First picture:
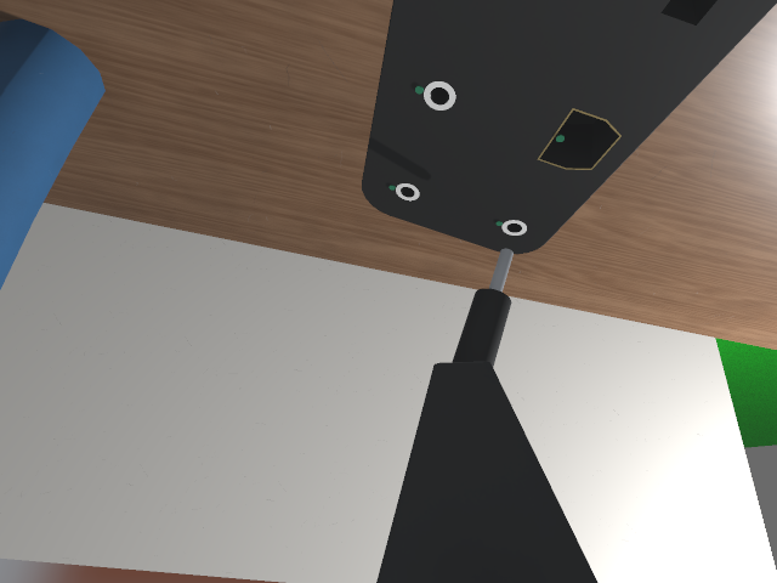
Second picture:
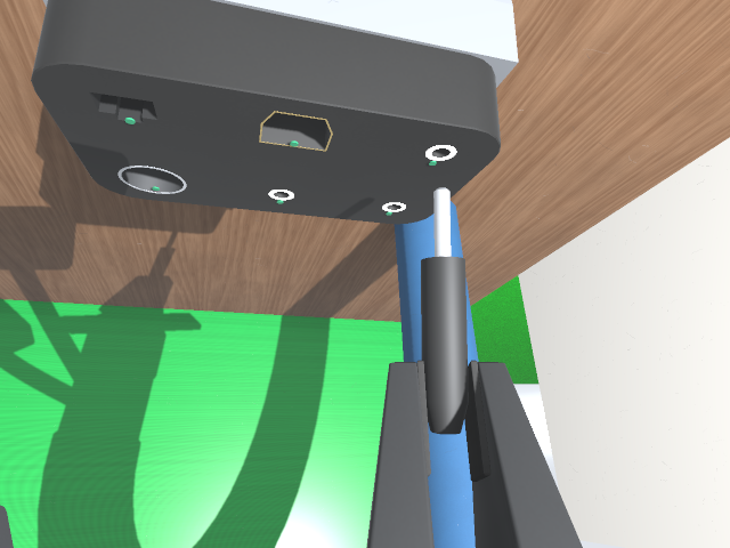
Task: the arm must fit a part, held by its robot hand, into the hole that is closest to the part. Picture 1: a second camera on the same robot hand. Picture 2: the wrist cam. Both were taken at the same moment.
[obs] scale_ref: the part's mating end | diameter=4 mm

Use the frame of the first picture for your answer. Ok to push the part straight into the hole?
Not yet. Swing the part's rear end 6° right, pivoting on its leading end. Shift the part 1 mm right. Then slide it straight in.
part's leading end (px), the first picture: x=507, y=251
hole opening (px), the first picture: x=514, y=227
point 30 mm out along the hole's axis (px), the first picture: x=502, y=308
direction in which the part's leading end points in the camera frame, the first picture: [0.37, -0.82, 0.44]
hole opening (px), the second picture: x=440, y=152
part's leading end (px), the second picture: x=441, y=189
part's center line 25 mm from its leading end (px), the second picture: x=443, y=288
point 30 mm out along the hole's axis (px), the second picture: x=446, y=267
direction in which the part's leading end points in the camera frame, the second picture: [0.01, -0.99, 0.14]
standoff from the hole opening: 10 mm
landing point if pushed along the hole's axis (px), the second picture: x=440, y=154
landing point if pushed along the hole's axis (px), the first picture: x=511, y=227
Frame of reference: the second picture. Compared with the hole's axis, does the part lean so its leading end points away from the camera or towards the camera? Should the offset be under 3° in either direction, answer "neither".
towards
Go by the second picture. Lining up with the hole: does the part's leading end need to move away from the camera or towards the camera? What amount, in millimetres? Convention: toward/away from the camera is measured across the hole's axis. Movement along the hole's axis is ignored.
1 mm towards
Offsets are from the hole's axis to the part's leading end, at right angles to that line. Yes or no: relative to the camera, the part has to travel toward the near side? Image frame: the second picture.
Yes
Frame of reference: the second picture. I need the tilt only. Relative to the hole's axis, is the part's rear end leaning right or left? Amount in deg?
2° left
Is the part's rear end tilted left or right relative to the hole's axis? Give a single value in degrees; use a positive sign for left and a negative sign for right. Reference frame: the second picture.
2
